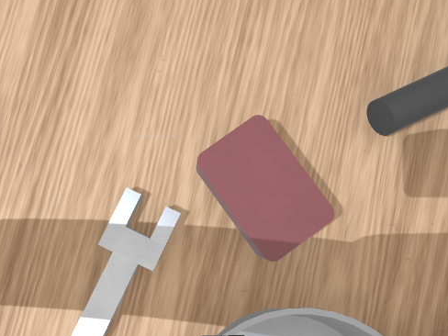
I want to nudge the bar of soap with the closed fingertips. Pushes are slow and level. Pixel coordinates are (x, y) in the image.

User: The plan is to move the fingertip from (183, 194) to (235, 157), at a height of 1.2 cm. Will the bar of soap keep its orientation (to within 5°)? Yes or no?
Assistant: No
